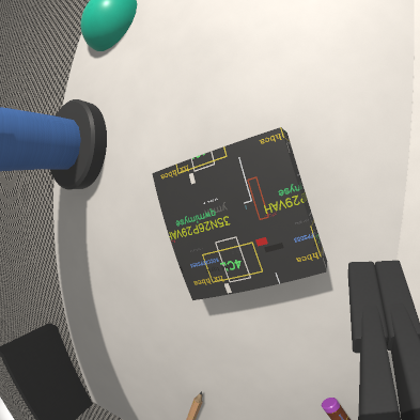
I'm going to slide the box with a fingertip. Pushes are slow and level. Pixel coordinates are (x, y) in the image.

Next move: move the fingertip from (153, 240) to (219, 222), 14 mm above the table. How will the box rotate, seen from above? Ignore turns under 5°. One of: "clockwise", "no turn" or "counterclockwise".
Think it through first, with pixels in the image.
In the image, it goes mostly right.
The center of mass is at (235, 219).
The push's line passes through the center of mass.
Pushing right, through the center of mass, slides it with almost no turn.
Answer: no turn
